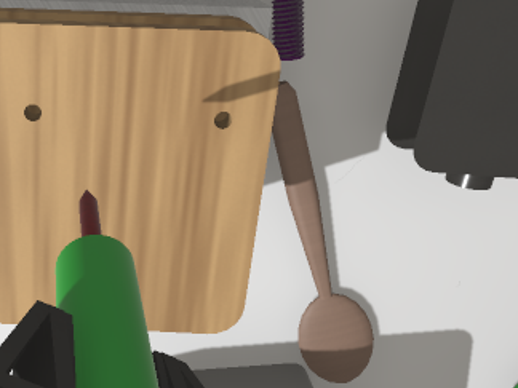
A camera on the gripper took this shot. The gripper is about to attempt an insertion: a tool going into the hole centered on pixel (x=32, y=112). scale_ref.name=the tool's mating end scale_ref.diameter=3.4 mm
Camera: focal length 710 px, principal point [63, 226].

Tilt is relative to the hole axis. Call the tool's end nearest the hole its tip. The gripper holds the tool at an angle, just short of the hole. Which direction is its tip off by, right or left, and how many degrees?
Left, 4.9 degrees
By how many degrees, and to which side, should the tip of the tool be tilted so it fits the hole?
4.9° to the right
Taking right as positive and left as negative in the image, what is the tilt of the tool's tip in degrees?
-4.9°
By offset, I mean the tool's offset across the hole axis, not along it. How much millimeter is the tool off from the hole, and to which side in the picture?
13.7 mm to the right
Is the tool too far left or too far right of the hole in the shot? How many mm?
Right, 13.7 mm
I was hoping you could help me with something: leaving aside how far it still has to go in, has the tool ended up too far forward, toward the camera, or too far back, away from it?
back
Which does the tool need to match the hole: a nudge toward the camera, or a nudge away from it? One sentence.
It needs a nudge toward the camera.
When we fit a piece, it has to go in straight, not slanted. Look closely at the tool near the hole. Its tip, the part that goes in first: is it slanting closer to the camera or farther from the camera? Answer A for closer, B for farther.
A
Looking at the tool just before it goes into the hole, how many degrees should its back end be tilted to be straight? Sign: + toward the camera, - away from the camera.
+4.3°
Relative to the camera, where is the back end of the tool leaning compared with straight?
Away from the camera
